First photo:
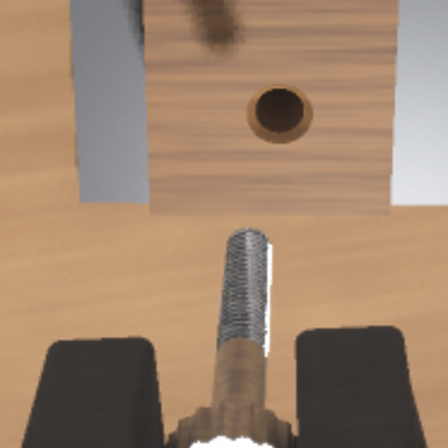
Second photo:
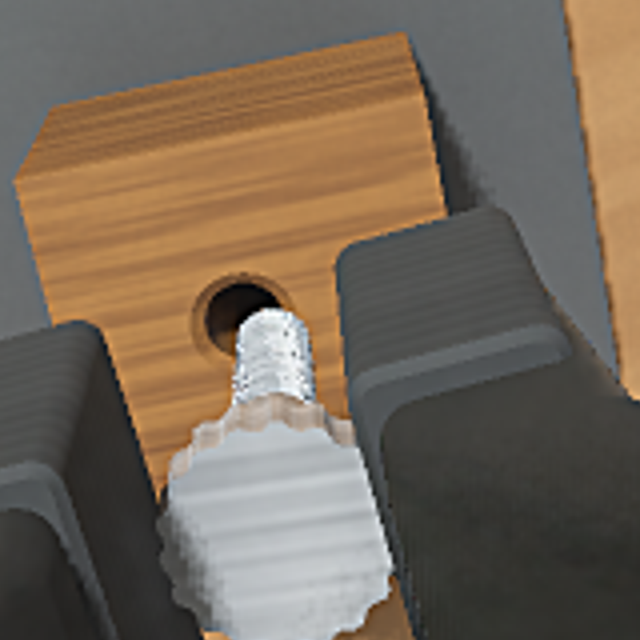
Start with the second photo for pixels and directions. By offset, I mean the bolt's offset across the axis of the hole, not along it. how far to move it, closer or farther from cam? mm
farther, 6 mm

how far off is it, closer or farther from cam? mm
closer, 6 mm

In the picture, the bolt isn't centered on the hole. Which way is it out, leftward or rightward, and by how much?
Rightward, 2 mm

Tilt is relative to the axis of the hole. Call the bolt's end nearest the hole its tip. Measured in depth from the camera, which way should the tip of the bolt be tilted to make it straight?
Toward the camera

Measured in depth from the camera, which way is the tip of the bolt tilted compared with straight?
Away from the camera
